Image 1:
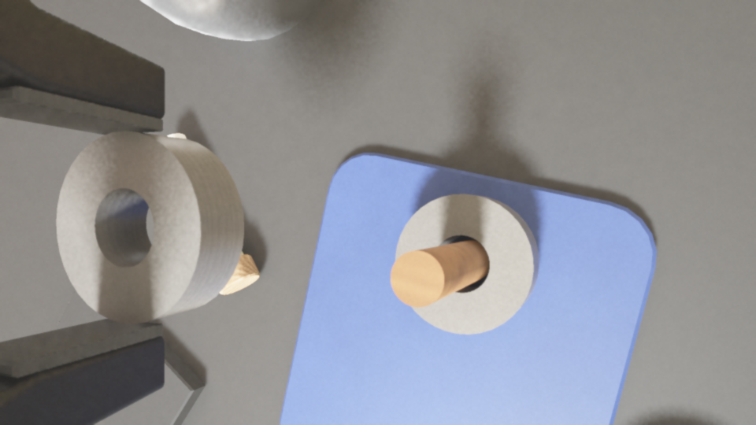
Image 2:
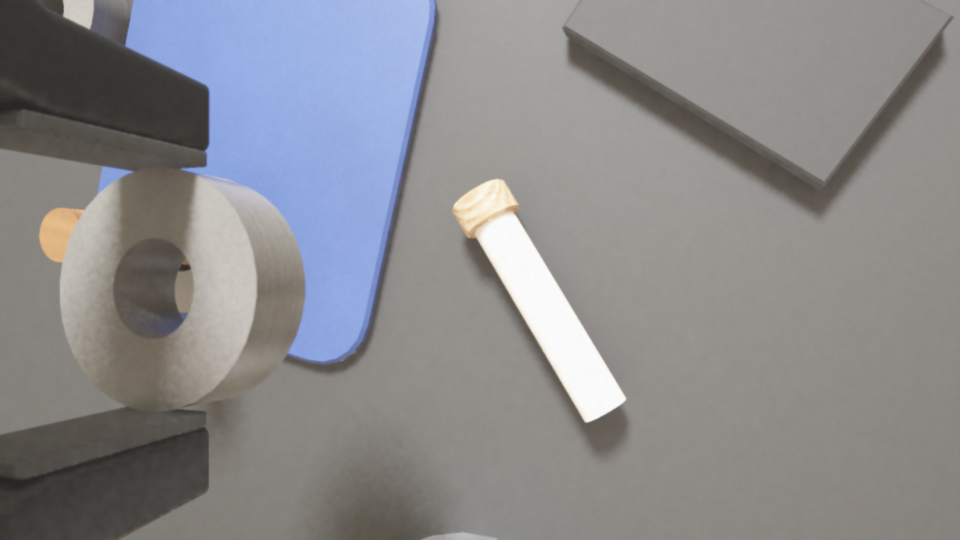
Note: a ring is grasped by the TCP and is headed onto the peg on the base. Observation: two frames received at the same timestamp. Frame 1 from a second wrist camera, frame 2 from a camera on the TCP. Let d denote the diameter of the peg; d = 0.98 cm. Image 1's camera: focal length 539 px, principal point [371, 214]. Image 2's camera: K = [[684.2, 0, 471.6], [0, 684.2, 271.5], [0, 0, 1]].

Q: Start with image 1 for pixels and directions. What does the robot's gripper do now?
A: Tilt the ring's tail end 2° up in the image, pivoting on its leading end. Move the ring 14.5 mm down in the image and 41.3 mm toward the camera. Then guide it straight on.
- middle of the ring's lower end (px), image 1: [173, 224]
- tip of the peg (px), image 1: [416, 278]
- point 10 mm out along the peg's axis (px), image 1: [396, 285]
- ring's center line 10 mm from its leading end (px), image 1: [129, 227]
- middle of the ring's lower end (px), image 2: [211, 289]
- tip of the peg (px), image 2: [60, 234]
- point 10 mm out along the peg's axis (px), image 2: [7, 231]
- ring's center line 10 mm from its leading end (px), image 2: [160, 288]
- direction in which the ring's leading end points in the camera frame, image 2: [0.31, 0.04, 0.95]
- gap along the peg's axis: 12.4 mm
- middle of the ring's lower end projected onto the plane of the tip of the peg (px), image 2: [262, 287]
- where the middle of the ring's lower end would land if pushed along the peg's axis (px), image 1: [218, 223]

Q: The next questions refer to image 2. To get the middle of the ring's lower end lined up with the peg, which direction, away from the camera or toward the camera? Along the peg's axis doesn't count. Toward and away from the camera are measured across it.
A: away

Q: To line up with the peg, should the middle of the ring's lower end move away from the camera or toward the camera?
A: away

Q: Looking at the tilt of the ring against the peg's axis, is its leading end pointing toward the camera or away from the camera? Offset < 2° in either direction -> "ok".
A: ok
